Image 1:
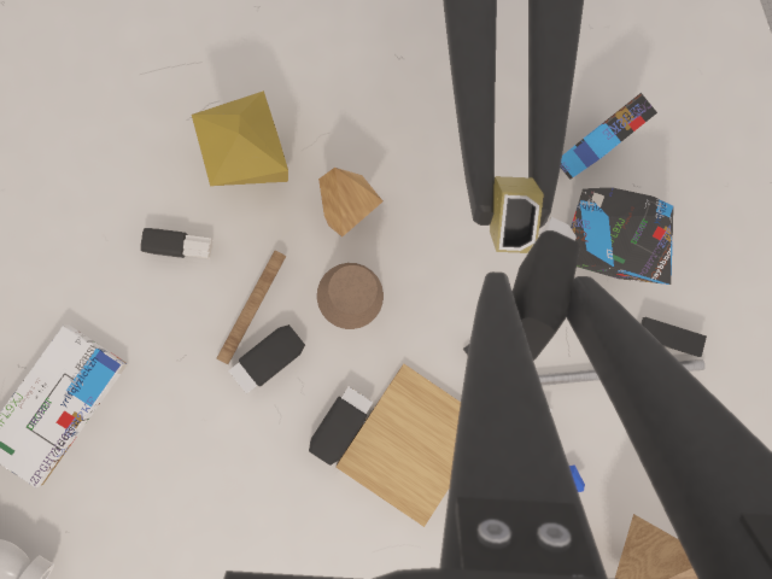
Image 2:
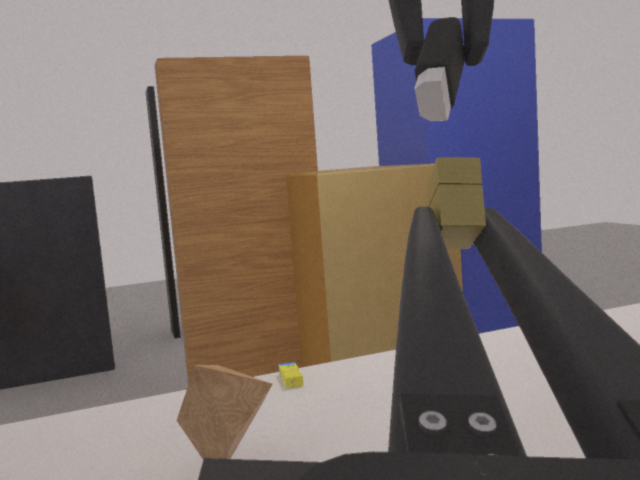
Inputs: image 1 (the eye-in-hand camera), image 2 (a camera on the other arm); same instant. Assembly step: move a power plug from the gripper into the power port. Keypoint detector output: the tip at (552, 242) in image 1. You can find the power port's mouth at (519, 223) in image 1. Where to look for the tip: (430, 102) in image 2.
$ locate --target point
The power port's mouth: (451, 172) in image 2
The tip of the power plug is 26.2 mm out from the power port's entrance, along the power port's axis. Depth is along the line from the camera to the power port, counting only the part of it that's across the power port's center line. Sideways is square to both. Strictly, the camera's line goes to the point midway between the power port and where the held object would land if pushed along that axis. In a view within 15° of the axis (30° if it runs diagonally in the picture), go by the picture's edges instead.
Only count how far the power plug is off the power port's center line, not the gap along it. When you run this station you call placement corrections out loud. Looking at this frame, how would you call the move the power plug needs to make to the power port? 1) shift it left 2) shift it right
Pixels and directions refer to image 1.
1

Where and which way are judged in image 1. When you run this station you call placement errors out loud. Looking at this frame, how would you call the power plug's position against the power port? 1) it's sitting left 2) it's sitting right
2

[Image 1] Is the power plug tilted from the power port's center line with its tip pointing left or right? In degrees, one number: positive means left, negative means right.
-24

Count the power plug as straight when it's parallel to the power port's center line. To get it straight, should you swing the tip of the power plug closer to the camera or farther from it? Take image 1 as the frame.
farther

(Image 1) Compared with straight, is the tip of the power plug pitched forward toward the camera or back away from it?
The tip is pitched forward toward the camera.

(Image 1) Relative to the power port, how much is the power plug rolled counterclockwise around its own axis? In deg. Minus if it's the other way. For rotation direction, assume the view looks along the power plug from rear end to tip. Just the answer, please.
-19

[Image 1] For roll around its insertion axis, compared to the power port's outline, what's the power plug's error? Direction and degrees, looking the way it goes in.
Clockwise 19°

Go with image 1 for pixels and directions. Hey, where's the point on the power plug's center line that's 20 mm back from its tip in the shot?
(542, 283)

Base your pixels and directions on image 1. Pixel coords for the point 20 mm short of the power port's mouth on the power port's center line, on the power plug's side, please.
(528, 242)

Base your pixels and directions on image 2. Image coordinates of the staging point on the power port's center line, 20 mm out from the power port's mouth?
(448, 120)

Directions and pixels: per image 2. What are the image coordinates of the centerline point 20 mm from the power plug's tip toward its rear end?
(439, 69)

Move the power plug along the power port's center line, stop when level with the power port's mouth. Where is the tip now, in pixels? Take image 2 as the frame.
(434, 169)

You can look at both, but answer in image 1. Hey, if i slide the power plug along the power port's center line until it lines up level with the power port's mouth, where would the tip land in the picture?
(538, 218)

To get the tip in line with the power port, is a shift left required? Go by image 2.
no

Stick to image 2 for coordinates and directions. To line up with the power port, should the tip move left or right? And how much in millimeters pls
5.6 mm right

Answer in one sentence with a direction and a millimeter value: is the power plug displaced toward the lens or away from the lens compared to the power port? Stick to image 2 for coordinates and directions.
It is displaced 3.5 mm toward the lens.

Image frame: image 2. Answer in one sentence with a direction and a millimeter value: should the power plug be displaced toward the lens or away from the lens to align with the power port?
It should be displaced 3.5 mm away from the lens.
